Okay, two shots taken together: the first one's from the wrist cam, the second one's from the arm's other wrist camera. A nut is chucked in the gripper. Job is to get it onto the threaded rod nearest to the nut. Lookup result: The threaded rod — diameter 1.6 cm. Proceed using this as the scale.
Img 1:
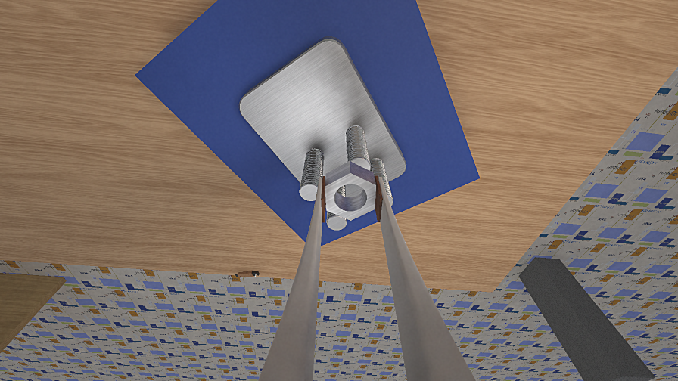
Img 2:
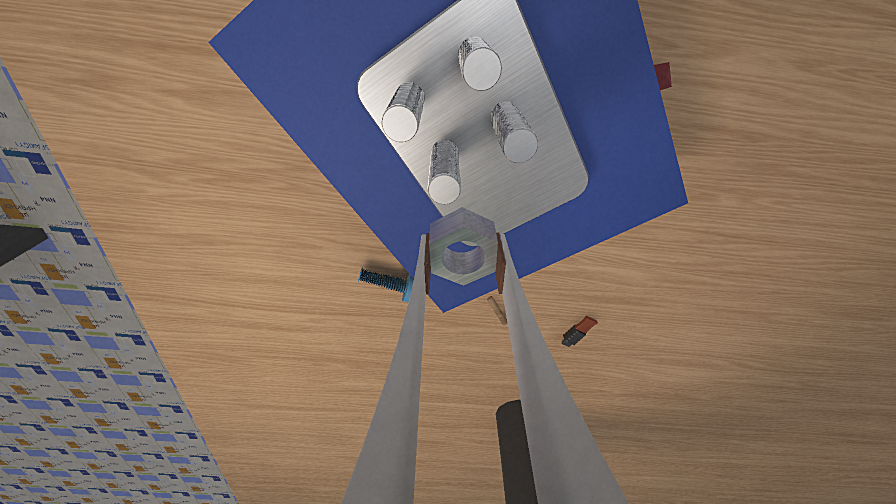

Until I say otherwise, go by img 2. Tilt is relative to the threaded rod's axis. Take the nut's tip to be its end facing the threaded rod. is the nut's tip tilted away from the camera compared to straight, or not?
no

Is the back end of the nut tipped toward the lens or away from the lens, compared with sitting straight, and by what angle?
Away from the lens, 5°

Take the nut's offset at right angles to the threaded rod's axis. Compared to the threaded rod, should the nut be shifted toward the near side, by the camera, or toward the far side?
Toward the near side, 8 mm.

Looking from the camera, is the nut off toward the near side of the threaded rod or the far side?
Far side
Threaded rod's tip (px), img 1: [359, 168]
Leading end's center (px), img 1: [349, 184]
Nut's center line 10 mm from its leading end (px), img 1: [350, 194]
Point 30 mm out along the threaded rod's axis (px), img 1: [362, 196]
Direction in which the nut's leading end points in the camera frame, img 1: [0.00, -0.54, 0.84]
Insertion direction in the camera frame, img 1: [-0.01, -0.61, 0.80]
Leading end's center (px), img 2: [462, 236]
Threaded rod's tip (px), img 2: [444, 190]
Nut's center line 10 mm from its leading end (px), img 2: [463, 252]
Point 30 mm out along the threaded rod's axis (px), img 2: [444, 222]
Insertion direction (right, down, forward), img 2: [0.00, -0.58, 0.82]
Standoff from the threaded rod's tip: 29 mm
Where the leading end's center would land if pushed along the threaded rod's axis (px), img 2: [459, 204]
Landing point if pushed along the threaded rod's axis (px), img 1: [347, 158]
